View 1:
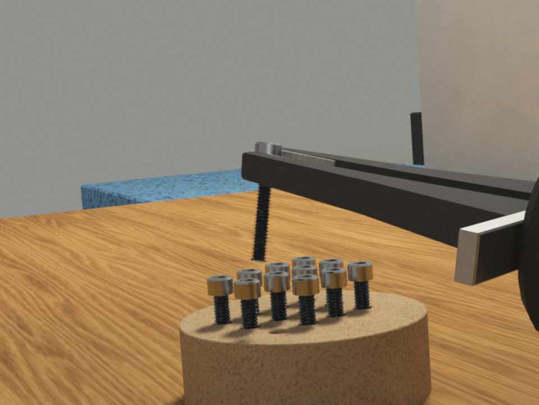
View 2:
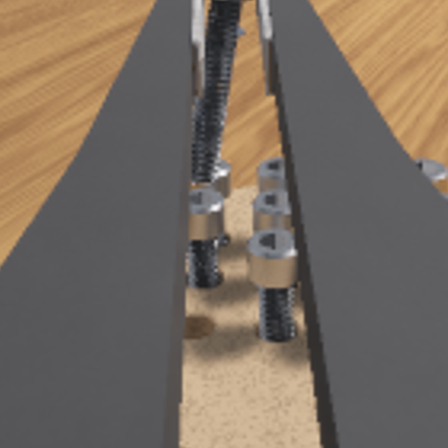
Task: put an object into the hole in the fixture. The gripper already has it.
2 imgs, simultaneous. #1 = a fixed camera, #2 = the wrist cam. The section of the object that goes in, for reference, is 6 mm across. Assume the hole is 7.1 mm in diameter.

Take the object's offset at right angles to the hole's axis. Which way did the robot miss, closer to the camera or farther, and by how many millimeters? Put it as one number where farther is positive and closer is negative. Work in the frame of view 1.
+7 mm
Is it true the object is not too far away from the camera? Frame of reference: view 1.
No
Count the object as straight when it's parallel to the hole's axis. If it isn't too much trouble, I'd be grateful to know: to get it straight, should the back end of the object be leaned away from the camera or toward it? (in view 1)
Toward
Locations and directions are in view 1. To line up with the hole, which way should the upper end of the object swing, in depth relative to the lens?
Toward the lens
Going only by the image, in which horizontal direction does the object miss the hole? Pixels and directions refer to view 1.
Leftward
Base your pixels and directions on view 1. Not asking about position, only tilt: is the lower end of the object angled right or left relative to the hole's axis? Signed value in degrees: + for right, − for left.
-9.0
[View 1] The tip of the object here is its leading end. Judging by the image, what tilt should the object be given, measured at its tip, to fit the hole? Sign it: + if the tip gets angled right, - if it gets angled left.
9.0°
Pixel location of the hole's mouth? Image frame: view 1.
(278, 331)
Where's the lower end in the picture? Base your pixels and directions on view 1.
(258, 261)
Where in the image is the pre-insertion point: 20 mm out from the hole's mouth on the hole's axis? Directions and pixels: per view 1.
(274, 273)
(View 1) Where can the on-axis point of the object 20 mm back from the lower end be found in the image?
(263, 203)
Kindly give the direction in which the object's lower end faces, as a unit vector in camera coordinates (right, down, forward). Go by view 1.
[-0.09, 1.00, 0.00]
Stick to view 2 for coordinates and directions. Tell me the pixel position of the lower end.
(200, 177)
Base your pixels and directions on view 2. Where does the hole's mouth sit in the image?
(194, 324)
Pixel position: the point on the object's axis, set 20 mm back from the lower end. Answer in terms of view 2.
(215, 74)
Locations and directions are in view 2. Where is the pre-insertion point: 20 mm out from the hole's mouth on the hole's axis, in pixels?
(188, 219)
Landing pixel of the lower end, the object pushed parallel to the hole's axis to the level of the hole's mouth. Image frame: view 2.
(206, 294)
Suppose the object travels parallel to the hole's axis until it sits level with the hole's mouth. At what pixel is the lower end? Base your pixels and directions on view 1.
(263, 327)
